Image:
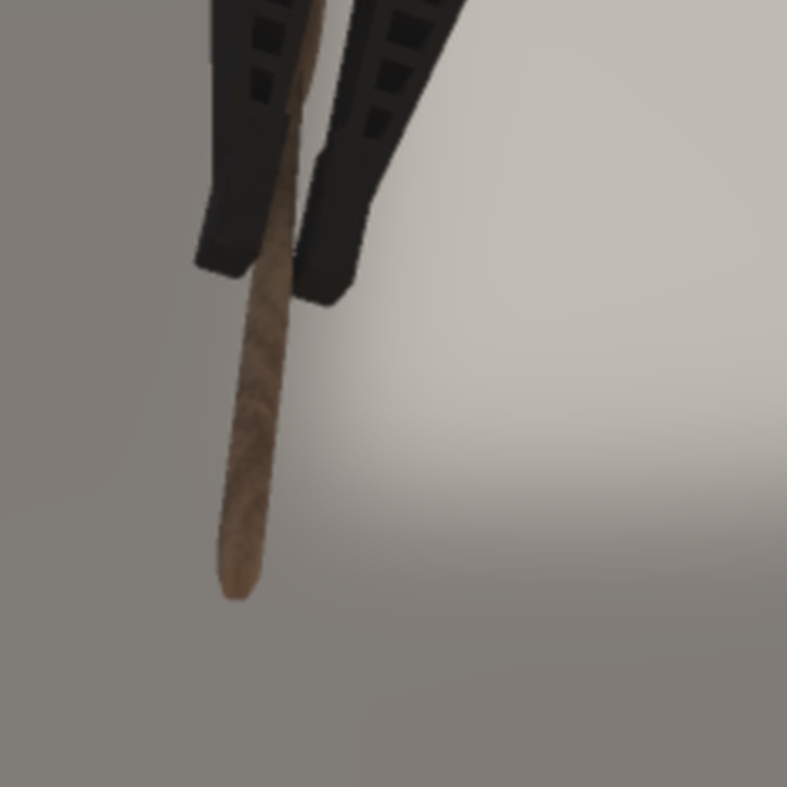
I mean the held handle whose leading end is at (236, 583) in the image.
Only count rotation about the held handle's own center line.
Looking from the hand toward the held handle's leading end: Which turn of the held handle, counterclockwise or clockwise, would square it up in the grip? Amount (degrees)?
Counterclockwise, 18°
